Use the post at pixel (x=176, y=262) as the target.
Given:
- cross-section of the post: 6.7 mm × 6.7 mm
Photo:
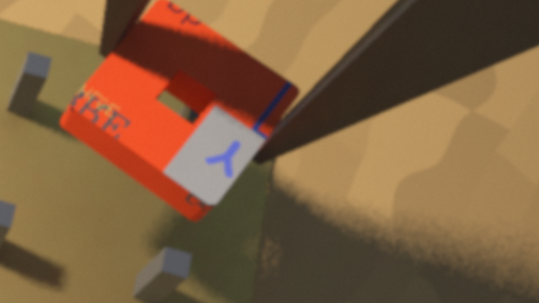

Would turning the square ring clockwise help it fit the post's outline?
No.

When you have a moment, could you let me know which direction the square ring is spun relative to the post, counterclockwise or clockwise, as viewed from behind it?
Clockwise

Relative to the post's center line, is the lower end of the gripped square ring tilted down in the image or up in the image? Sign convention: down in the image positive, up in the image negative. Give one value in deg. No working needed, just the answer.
0.0

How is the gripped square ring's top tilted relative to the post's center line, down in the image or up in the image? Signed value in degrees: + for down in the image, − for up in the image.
0.0

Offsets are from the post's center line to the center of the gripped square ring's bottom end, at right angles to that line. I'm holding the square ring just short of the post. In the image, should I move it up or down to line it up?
down
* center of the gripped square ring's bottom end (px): (170, 117)
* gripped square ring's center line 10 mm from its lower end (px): (185, 98)
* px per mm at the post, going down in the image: 3.8
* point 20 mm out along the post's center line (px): (206, 234)

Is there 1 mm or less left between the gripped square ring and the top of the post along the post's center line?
no
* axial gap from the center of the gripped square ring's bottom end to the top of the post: 18.1 mm
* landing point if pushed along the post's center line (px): (146, 148)
